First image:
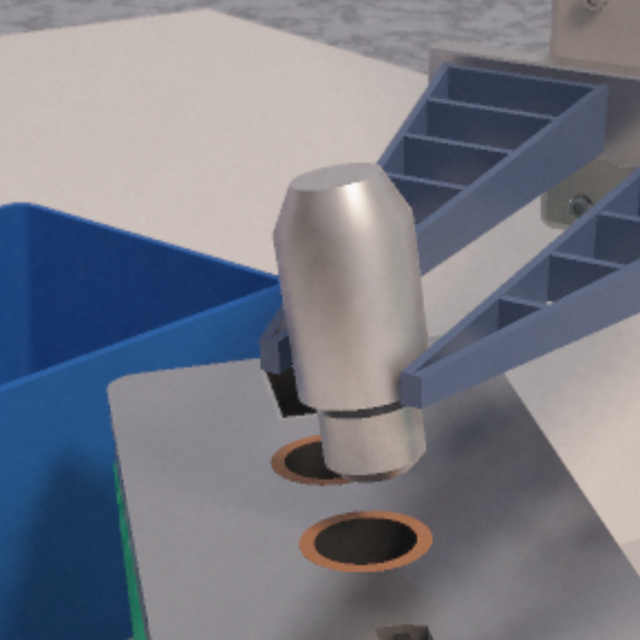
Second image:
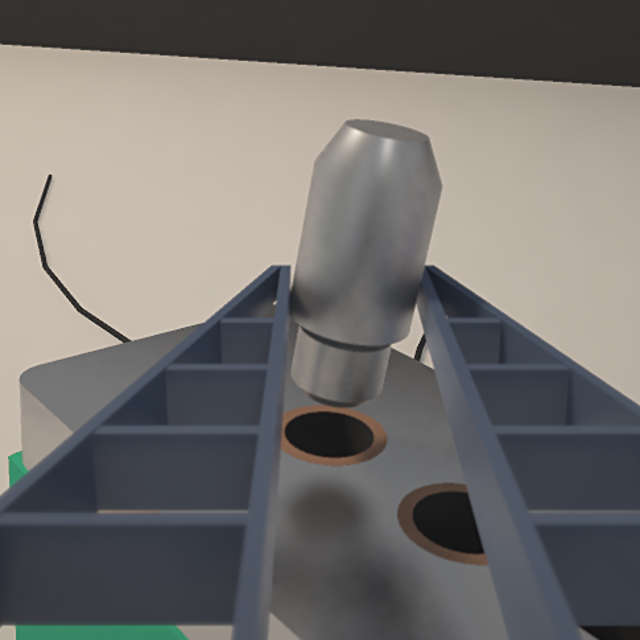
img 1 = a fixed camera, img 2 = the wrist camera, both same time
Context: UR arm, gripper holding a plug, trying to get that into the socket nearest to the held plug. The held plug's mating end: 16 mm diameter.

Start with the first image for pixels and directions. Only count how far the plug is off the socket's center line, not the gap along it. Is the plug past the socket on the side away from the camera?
Yes

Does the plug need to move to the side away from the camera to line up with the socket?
No

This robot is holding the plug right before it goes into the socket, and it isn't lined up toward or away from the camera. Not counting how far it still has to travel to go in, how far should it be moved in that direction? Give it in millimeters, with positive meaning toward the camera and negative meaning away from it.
+3.8 mm

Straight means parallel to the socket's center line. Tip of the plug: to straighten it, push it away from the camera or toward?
Away

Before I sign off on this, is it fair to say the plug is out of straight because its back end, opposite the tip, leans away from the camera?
Yes

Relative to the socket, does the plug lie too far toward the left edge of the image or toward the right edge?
It lies too far toward the right edge.

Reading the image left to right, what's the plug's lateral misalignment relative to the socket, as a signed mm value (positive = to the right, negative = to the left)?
+2.3 mm

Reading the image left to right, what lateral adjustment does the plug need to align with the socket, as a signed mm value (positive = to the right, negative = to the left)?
-2.3 mm

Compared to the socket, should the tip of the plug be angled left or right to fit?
Left.
